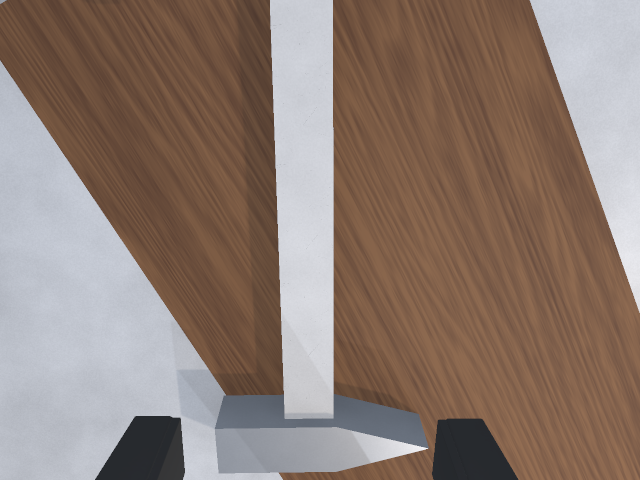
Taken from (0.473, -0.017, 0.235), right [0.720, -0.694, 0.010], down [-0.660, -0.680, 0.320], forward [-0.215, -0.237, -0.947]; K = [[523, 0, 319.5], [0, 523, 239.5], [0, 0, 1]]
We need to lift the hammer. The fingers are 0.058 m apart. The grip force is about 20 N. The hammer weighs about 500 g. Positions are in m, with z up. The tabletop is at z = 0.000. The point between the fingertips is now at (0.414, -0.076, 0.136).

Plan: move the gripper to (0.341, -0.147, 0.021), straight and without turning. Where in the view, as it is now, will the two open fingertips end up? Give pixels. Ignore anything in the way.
(249, 452) and (365, 453)

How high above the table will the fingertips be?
0.021 m

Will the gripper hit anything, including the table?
Yes

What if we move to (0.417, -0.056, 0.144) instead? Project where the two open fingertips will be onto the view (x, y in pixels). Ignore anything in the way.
(111, 405) and (393, 408)

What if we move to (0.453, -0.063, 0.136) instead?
(263, 298) and (540, 301)

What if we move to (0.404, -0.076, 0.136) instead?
(157, 466) and (404, 468)

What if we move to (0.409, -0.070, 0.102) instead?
(182, 360) and (382, 362)
